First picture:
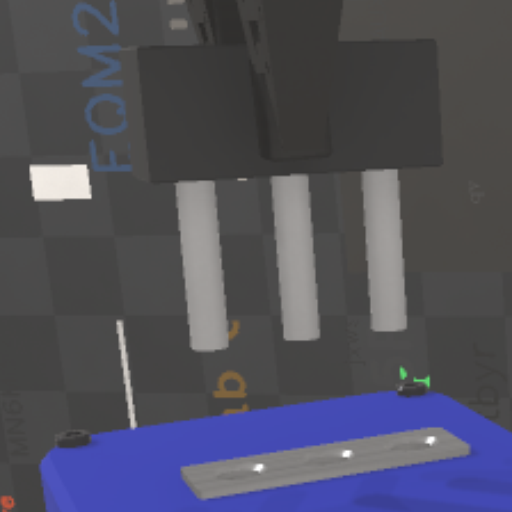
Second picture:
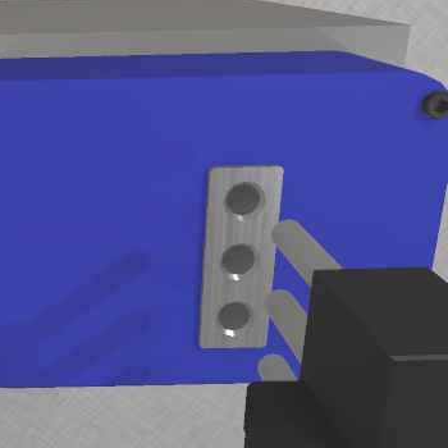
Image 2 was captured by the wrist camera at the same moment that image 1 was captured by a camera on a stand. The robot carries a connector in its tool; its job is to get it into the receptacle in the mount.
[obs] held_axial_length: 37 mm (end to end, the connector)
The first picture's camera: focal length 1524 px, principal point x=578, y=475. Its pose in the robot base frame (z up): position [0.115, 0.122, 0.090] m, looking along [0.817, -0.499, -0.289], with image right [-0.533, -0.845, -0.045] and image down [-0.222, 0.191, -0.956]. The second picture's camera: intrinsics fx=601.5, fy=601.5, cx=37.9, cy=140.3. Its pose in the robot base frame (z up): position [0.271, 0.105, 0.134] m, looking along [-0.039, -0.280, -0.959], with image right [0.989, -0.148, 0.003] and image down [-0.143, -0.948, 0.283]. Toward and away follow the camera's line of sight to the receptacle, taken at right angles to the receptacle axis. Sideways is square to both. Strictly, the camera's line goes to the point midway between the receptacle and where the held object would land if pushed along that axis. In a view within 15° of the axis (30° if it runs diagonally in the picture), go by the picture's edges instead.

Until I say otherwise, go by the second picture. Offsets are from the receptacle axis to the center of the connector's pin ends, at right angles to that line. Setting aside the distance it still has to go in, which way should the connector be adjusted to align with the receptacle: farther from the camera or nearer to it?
Farther
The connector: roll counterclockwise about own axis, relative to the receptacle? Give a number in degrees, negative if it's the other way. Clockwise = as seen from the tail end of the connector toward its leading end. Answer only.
0
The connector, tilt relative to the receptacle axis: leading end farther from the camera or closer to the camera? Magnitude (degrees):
closer, 1°
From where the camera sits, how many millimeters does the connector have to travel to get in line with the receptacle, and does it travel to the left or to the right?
1.5 mm, to the left
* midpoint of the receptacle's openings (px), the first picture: x=326, y=456
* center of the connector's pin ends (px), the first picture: x=302, y=337
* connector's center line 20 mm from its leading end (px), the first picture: x=290, y=183
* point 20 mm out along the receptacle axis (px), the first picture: x=312, y=309
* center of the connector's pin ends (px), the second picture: x=278, y=302
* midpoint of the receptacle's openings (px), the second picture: x=239, y=261
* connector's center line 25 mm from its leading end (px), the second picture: x=362, y=421
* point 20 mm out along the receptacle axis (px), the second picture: x=282, y=324
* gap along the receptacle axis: 16.4 mm
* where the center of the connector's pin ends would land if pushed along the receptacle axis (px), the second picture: x=244, y=254
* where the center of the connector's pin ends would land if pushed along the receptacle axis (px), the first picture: x=314, y=457
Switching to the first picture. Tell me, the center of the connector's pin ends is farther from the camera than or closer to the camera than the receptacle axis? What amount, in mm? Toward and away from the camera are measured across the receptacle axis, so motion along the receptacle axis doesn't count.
farther, 0.3 mm
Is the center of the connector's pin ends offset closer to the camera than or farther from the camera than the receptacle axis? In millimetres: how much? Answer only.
farther, 0.3 mm
